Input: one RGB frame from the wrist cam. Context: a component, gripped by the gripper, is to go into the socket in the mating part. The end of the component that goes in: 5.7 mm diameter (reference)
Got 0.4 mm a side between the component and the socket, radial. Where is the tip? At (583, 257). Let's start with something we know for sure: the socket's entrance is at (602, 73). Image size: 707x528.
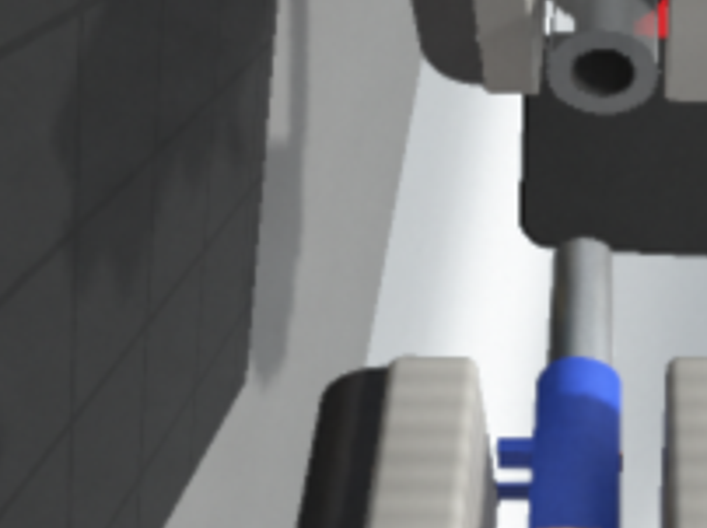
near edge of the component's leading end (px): (583, 237)
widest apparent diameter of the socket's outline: 63 px
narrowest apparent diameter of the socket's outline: 46 px
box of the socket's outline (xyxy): [571, 49, 633, 95]
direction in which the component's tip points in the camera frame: [-0.01, -0.76, 0.65]
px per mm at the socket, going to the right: 9.7
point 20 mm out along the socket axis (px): (599, 220)
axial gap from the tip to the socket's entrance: 24 mm
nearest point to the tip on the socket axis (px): (598, 257)
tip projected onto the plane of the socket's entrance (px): (589, 73)
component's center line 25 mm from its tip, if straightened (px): (574, 508)
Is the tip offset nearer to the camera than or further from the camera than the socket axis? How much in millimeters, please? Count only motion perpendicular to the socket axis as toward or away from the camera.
0 mm
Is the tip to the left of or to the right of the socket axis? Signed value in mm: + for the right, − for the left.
-1
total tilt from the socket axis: 0.0°
